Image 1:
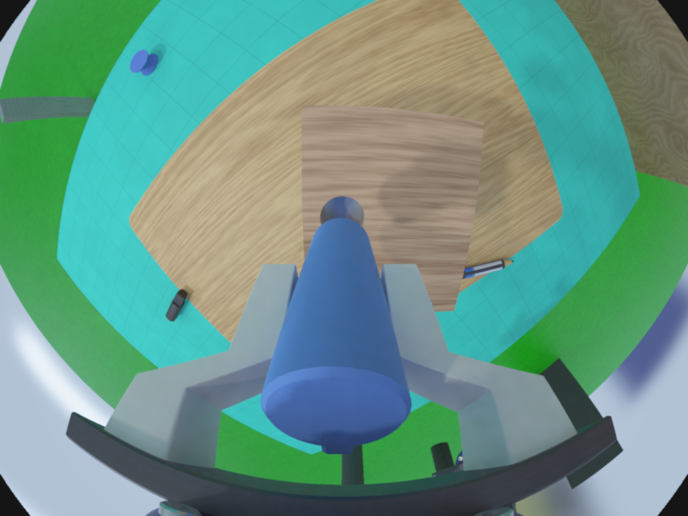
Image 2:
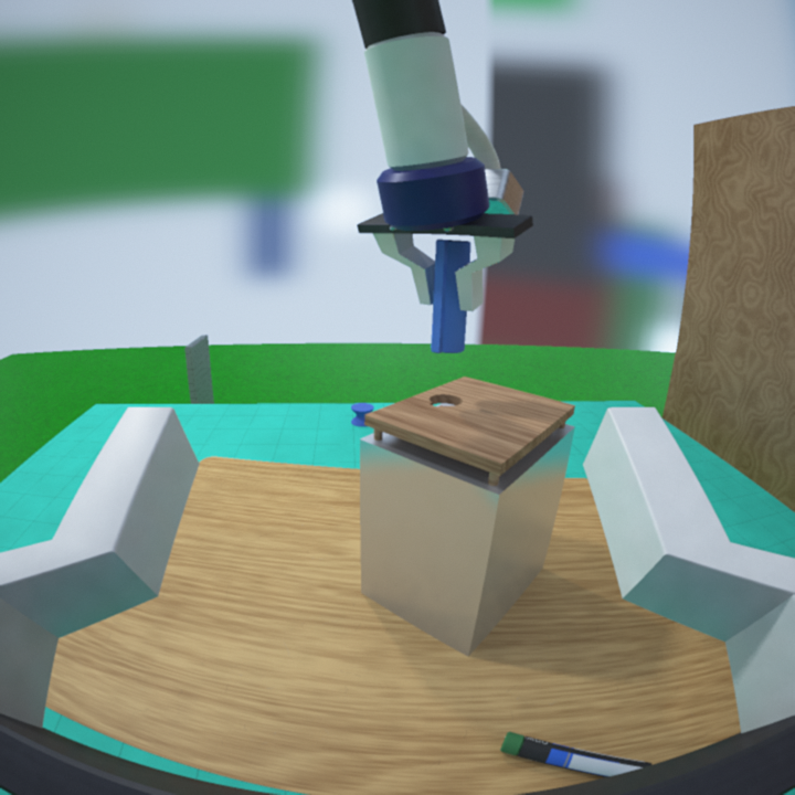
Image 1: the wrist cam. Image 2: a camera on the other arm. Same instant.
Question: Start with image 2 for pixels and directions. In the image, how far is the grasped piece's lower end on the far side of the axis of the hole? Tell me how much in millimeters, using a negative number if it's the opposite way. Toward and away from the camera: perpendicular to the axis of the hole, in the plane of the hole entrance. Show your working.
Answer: Image 2: leading end at (447, 349), hole at (446, 400)
Image 1: leading end at (340, 245), hole at (342, 218)
Let g be the gap along the axis, d the offset away from image 2's camera, and s the offset to the right in image 2
s ≈ -1.2 mm
In image 2 it looks 29.8 mm out along the axis: 0.94 g + 0.33 d = 29.8
In image 1 it looks 9.4 mm out along the axis: 0.24 g - 0.81 d - 0.53 s = 9.4
Solving: g = 32.2 mm, d = -1.3 mm
Final answer: -1.3

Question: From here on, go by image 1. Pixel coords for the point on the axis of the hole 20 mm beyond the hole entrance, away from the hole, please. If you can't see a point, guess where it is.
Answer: (342, 230)

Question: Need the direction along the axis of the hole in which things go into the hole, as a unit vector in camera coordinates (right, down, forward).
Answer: [0.00, -0.39, 0.92]

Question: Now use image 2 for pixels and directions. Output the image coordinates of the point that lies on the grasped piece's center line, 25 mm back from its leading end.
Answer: (450, 307)

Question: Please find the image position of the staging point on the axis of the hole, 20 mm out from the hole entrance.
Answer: (448, 368)

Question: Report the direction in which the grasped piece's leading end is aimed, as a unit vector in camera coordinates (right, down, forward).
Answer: [-0.03, 0.94, 0.34]

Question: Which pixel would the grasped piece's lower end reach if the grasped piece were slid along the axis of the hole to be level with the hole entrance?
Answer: (444, 400)

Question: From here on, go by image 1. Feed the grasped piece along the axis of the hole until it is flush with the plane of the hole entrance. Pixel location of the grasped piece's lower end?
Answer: (341, 221)
